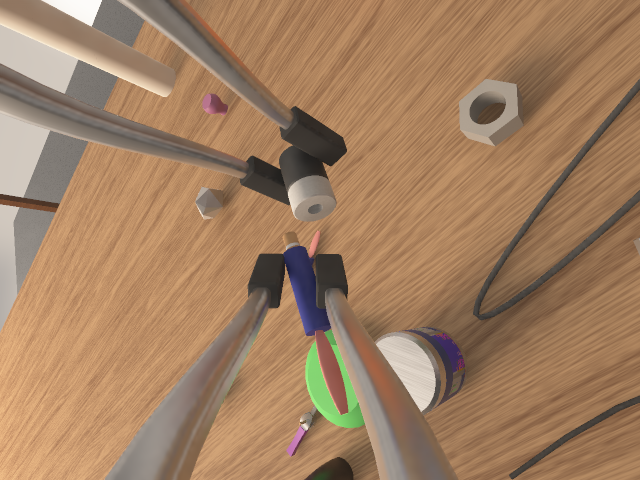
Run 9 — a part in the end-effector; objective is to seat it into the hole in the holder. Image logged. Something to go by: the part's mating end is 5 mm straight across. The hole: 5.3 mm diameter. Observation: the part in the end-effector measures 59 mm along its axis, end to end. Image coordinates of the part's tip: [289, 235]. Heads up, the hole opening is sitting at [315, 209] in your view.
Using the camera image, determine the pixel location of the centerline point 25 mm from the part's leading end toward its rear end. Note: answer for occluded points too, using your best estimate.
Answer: [309, 301]

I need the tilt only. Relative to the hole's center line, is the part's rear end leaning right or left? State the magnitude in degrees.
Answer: 2° right

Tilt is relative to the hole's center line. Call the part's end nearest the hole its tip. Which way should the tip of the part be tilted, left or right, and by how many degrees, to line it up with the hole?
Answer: Right, 2 degrees

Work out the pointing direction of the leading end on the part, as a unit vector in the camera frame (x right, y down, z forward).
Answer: [-0.30, -0.84, 0.45]

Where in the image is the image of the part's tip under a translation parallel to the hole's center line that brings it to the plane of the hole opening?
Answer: [288, 230]

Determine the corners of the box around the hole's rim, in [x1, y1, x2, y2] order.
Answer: [307, 204, 323, 213]

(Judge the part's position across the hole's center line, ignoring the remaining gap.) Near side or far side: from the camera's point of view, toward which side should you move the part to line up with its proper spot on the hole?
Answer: Near side

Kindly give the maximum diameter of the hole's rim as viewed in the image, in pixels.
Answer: 16

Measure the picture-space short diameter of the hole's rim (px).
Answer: 9

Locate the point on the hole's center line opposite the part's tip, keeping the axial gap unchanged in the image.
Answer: [317, 213]

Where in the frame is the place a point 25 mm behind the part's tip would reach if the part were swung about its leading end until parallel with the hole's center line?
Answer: [306, 301]

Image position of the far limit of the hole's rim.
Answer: [316, 213]

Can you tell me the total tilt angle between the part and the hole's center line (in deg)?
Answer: 3
